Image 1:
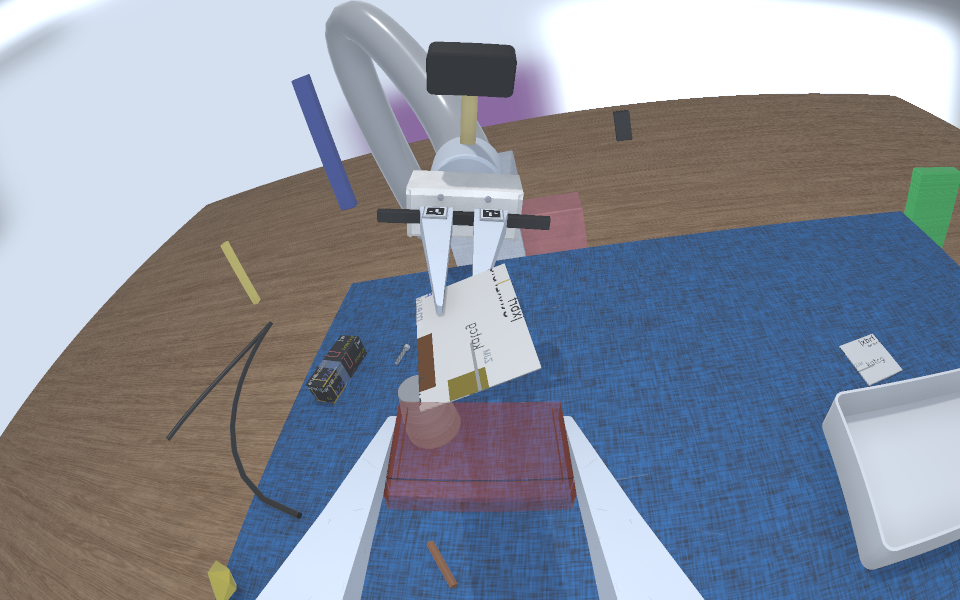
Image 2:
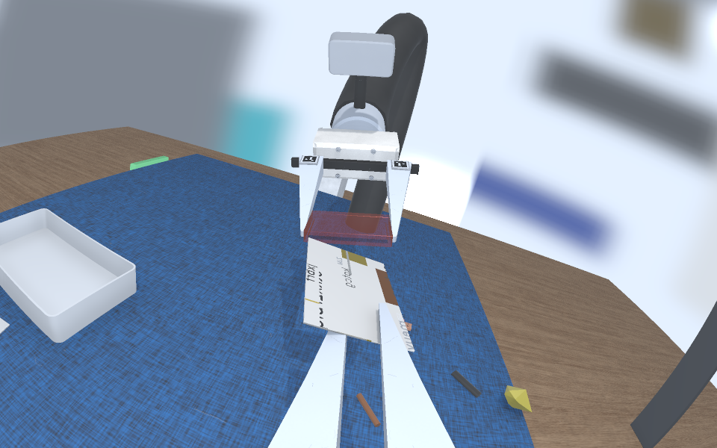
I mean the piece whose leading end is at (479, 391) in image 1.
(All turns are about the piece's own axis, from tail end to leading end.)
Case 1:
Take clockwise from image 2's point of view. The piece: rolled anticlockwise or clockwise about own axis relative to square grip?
clockwise
